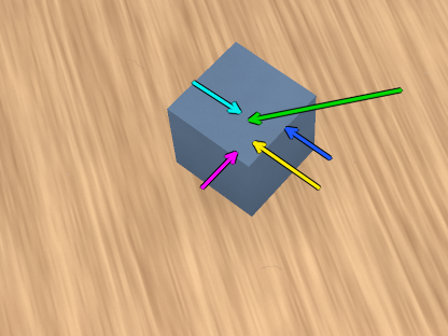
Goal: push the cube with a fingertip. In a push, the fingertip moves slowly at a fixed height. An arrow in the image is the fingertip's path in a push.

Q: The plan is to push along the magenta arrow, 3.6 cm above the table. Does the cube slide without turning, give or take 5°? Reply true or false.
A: false
